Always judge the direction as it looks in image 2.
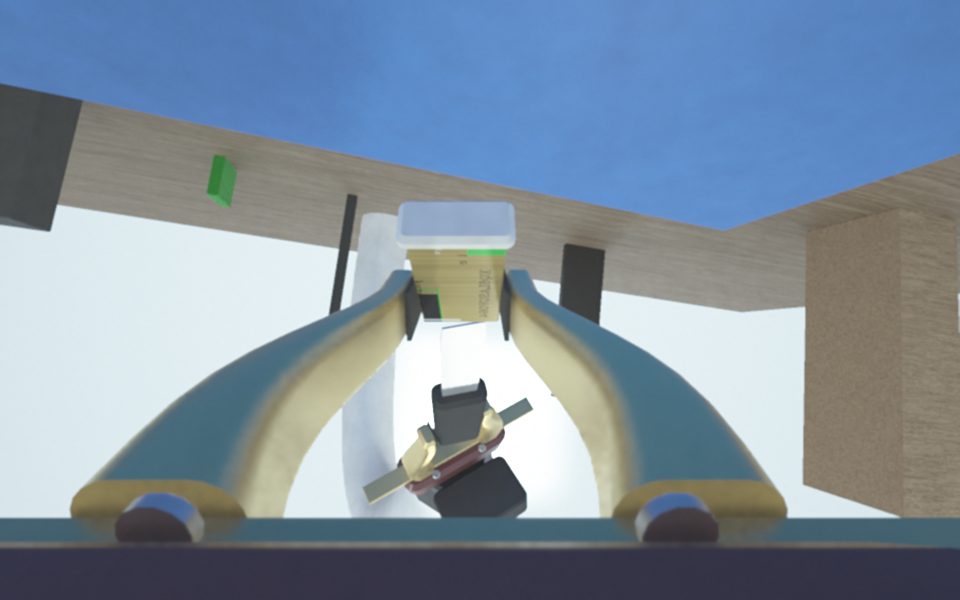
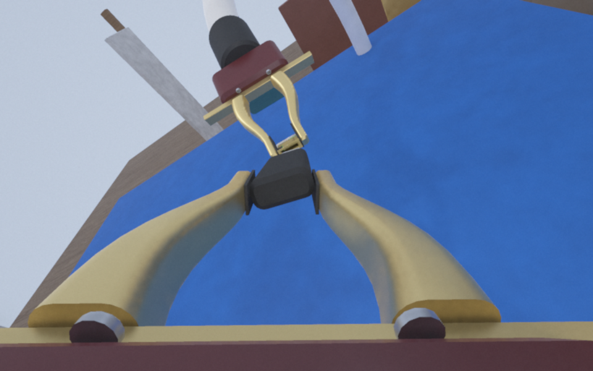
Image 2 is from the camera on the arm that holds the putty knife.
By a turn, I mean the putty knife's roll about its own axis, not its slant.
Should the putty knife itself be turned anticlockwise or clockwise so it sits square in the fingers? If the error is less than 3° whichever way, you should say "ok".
Clockwise
